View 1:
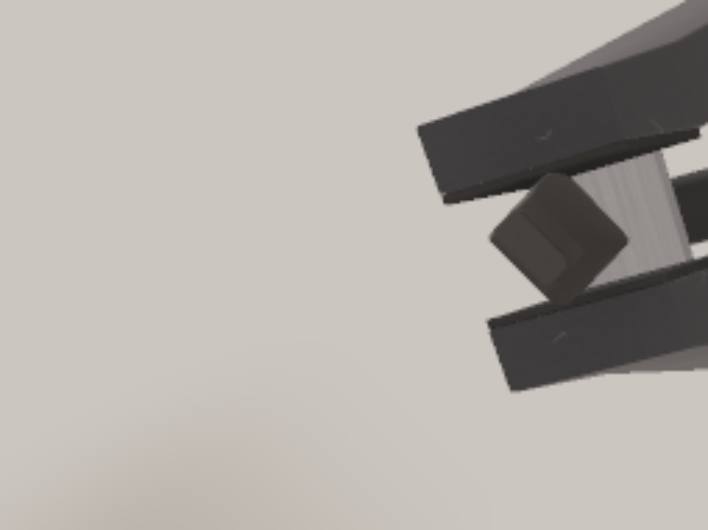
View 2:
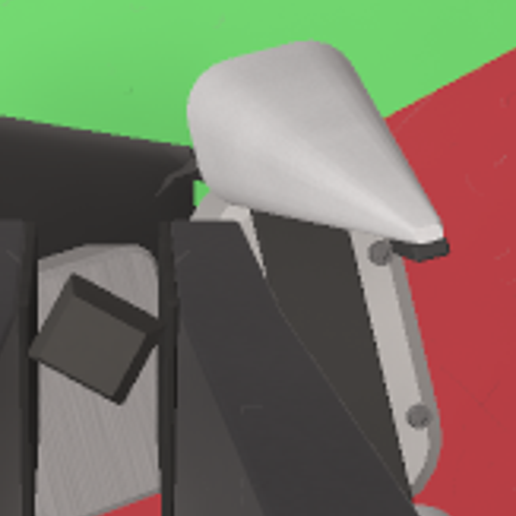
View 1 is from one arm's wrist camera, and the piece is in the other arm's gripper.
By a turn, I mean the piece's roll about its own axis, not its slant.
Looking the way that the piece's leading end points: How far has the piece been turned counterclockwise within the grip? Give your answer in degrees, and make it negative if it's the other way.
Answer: -29

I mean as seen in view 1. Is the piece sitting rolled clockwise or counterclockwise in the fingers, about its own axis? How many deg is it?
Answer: counterclockwise, 29°
